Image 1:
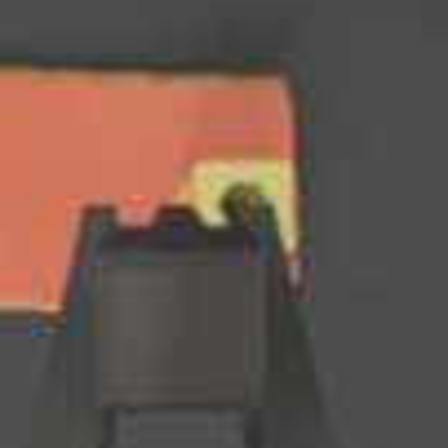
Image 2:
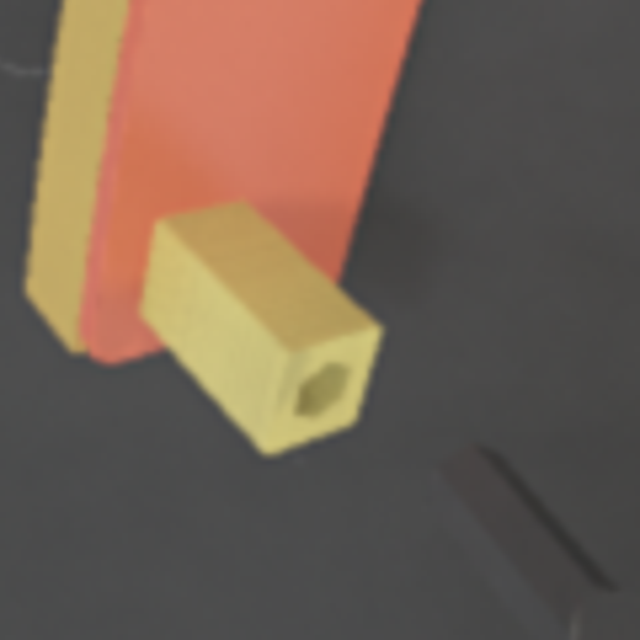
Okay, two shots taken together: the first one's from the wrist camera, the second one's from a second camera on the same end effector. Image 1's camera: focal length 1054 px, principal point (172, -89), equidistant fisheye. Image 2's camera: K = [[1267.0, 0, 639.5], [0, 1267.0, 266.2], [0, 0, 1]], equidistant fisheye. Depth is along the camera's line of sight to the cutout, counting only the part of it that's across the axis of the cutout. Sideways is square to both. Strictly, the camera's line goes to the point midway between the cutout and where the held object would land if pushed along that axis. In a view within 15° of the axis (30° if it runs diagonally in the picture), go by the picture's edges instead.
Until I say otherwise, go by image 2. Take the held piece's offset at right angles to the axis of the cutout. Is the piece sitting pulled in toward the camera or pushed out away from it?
Pulled in toward the camera, 14.1 mm.

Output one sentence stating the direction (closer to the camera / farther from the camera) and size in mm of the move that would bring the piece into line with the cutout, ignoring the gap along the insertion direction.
Move it 14.1 mm farther from the camera.

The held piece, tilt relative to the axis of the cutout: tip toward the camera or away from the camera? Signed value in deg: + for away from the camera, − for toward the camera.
14

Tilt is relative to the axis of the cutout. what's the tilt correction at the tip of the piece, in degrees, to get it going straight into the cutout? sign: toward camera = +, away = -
+14°
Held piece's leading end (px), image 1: (177, 231)
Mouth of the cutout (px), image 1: (245, 206)
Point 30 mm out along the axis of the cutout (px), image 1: (288, 166)
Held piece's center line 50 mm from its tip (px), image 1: (180, 316)
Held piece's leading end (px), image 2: (463, 477)
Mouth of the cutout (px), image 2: (322, 390)
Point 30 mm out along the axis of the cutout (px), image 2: (510, 573)
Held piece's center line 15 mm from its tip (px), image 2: (554, 588)
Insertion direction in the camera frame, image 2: [-0.72, -0.55, 0.42]
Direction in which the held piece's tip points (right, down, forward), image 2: [-0.58, -0.50, 0.64]
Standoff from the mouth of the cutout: 25.8 mm
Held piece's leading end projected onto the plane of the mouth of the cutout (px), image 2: (292, 313)
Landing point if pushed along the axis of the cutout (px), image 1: (157, 255)

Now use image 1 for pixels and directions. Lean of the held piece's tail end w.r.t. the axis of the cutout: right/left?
Left

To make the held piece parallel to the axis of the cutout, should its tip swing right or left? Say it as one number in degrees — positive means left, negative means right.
6
